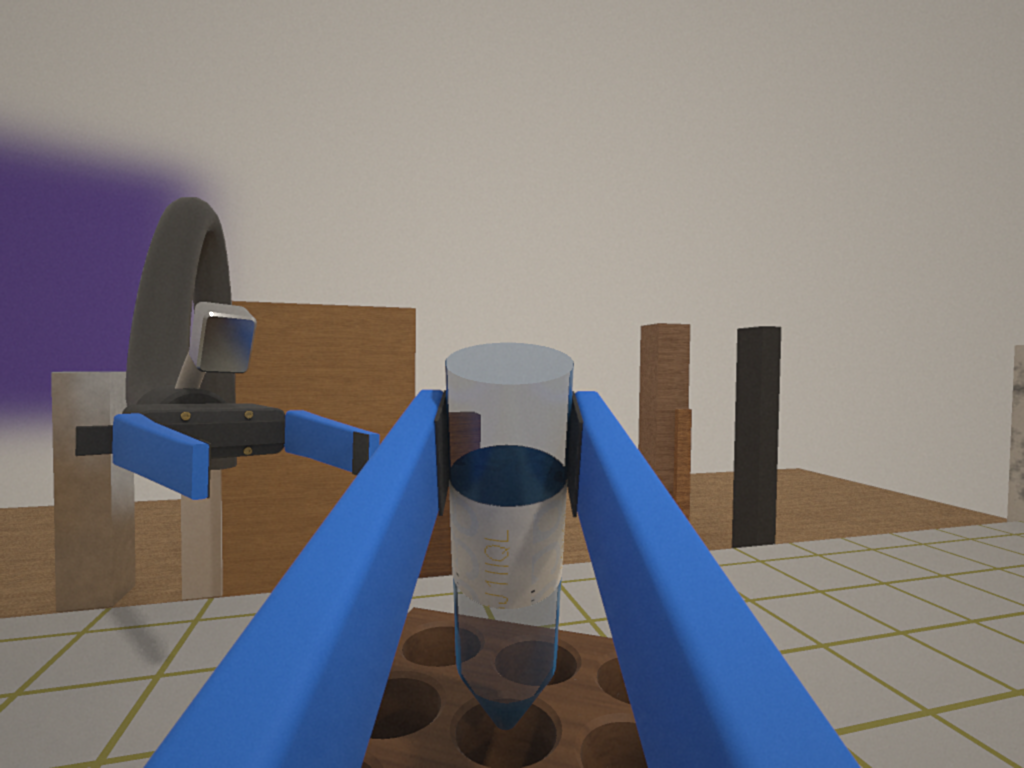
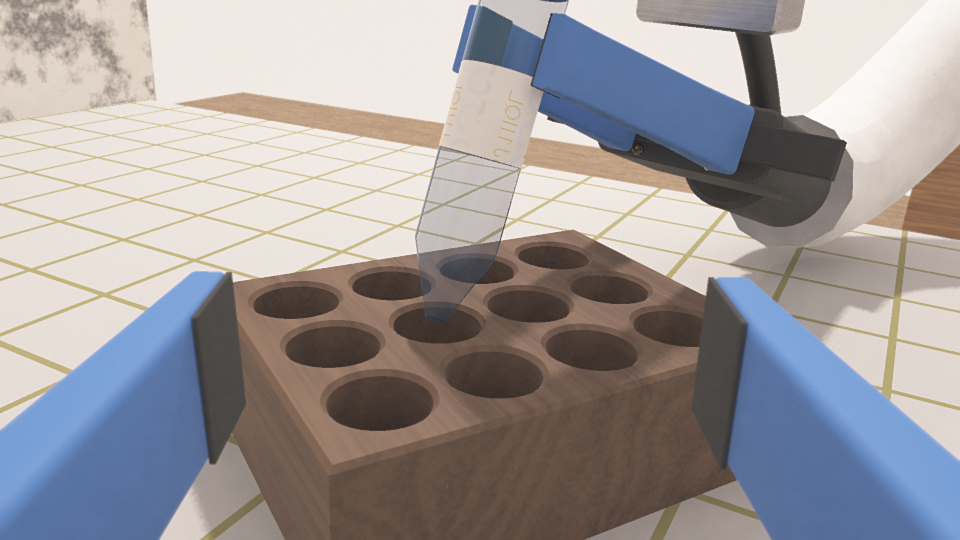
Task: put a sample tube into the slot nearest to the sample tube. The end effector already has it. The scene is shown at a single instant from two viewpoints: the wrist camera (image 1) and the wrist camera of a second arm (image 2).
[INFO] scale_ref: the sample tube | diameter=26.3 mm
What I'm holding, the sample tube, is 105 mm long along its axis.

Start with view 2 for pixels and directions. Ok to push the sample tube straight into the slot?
Not yet. Swing the sample tube's top 14° left and 14° toward the camera, pivoting on its tip. Move the sample tube 0.0007 m right and 0.0009 m away from the camera. Then push it straight in.
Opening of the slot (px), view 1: [506, 725]
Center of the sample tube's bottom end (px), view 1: [505, 718]
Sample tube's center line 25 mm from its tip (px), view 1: [506, 651]
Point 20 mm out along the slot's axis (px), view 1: [506, 654]
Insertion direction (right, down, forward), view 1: [-0.01, 1.00, 0.03]
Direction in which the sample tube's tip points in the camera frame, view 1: [-0.01, 0.93, 0.36]
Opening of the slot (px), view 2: [437, 321]
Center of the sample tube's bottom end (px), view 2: [435, 318]
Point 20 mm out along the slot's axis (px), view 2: [439, 262]
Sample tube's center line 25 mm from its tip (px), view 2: [456, 242]
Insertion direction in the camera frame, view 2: [-0.04, 0.93, 0.37]
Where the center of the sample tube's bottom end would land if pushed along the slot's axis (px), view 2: [435, 322]
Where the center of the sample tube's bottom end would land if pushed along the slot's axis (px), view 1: [505, 722]
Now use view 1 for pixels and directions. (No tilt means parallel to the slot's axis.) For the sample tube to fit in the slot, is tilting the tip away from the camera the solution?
No
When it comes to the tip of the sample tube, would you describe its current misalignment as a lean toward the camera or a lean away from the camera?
Away
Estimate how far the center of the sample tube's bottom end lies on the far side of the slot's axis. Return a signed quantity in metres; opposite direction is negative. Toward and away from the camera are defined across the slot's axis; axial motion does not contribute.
0.0011
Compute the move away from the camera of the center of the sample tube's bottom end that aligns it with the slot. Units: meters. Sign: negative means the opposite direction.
-0.0011
